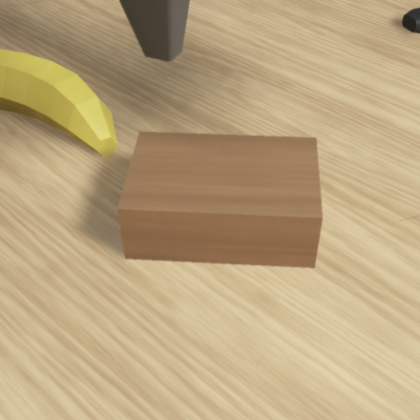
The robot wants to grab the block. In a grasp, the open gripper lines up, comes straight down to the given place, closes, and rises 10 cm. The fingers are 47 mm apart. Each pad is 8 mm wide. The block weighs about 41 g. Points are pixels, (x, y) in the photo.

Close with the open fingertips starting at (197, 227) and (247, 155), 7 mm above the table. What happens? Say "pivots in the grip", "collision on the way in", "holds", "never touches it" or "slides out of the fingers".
collision on the way in
